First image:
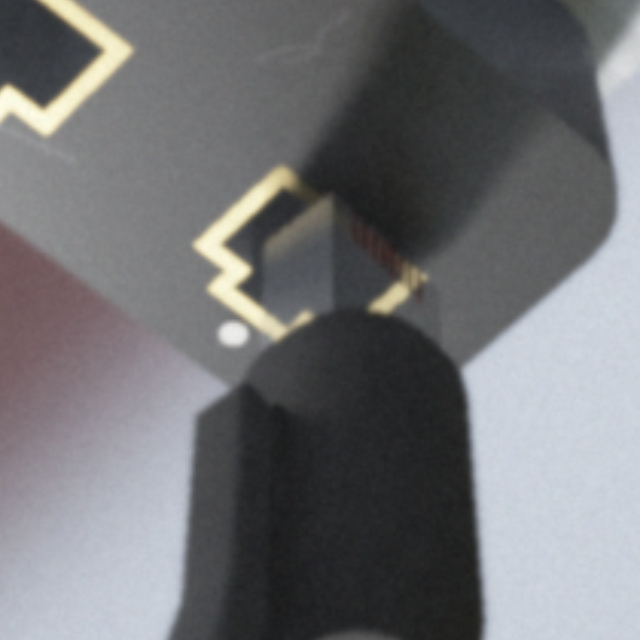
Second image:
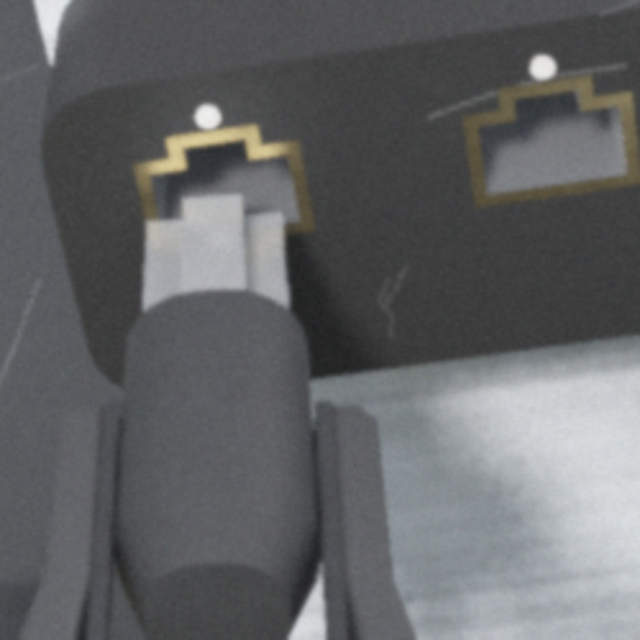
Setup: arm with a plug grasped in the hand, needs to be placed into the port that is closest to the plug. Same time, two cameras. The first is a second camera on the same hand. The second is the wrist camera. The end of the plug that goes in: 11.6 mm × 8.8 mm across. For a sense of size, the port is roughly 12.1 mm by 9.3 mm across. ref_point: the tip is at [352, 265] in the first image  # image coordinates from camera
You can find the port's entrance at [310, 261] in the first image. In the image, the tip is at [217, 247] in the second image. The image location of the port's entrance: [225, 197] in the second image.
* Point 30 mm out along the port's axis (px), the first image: [306, 540]
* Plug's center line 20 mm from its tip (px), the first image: [354, 445]
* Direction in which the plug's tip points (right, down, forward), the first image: [0.00, -0.43, 0.90]
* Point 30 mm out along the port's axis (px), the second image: [226, 430]
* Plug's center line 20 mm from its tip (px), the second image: [217, 399]
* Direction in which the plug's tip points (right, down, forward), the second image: [0.00, -0.43, 0.90]
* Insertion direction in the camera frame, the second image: [0.00, -0.43, 0.90]
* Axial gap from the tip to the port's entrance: 2.6 mm
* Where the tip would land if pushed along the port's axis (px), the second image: [217, 229]
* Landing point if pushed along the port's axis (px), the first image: [352, 244]

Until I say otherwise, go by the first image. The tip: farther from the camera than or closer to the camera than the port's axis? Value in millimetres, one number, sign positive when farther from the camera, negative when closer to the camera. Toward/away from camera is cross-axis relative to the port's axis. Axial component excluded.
-1.5

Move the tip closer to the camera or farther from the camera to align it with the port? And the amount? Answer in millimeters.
1.5 mm farther

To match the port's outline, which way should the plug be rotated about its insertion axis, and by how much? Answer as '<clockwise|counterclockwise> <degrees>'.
counterclockwise 5.1

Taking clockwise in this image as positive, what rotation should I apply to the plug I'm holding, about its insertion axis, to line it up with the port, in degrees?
-5.1°
